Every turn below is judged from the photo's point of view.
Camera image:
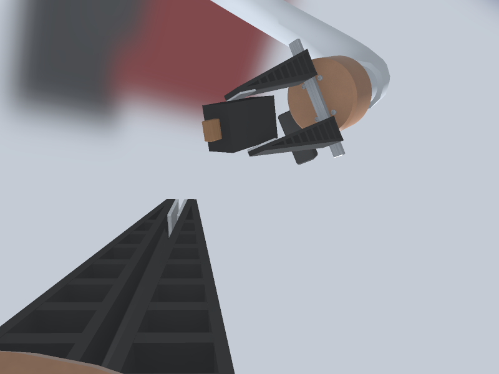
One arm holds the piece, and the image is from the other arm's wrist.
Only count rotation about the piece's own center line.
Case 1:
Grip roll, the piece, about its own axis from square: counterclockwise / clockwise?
Clockwise
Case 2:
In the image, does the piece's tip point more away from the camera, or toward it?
Toward
